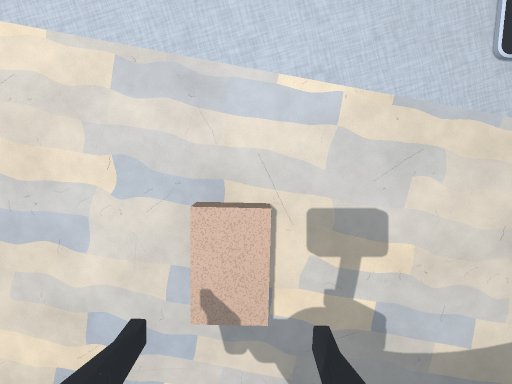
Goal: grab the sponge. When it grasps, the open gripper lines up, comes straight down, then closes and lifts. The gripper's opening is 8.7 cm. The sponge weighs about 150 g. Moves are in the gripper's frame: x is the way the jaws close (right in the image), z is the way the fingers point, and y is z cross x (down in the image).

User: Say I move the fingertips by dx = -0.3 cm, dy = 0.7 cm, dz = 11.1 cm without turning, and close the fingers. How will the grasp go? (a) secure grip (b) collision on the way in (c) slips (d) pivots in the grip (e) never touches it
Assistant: a

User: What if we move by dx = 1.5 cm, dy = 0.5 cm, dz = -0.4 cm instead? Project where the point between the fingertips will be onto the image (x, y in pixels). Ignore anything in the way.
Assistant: (257, 349)

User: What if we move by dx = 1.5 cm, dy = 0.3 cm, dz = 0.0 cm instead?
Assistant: (258, 341)

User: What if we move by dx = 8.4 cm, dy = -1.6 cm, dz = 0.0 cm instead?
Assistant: (391, 311)

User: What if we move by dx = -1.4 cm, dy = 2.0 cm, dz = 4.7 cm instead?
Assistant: (213, 323)
